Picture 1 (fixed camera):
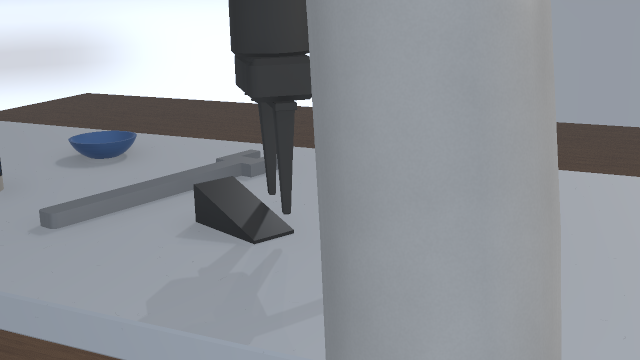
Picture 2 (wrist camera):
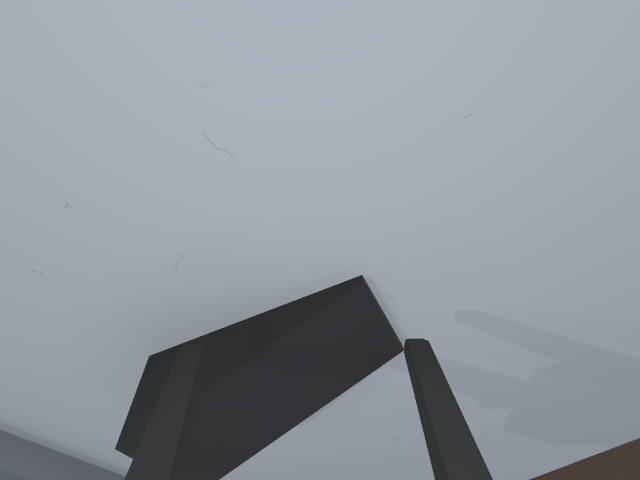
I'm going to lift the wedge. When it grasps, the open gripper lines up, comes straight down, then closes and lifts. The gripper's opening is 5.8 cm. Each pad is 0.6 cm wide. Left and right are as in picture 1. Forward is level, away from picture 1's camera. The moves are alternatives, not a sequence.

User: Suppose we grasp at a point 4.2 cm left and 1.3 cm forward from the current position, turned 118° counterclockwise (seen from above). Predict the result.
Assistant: It's held firmly, and lifts cleanly.

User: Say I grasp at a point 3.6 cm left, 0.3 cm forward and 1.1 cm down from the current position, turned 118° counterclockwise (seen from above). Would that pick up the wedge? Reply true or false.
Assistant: true

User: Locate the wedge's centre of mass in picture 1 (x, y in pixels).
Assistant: [234, 211]
